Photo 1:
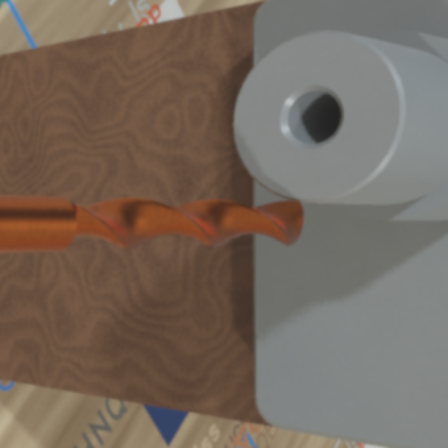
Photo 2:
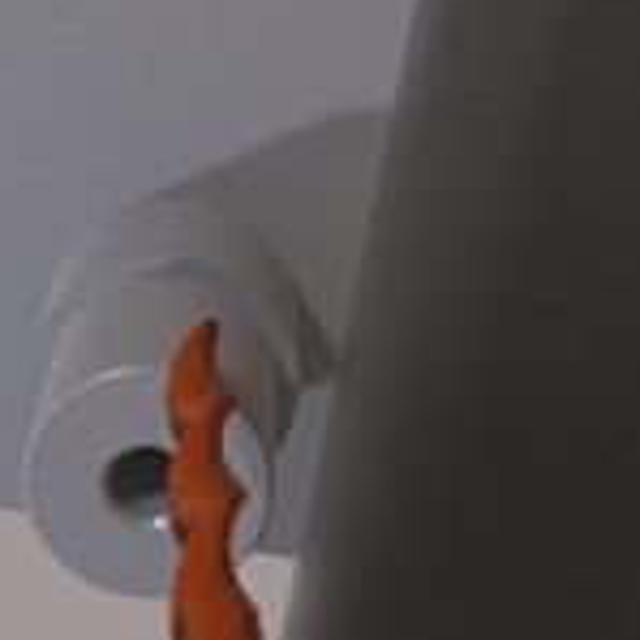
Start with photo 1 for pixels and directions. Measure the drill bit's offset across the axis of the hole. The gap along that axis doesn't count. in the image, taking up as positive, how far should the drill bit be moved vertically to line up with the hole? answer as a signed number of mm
+12.6 mm

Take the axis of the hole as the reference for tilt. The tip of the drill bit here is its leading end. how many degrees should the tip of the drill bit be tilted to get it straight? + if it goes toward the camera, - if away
-4°

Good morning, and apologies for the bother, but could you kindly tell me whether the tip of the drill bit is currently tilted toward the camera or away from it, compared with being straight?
Toward

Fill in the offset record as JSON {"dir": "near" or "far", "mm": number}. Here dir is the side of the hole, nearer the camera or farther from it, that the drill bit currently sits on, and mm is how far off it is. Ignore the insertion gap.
{"dir": "far", "mm": 0.6}
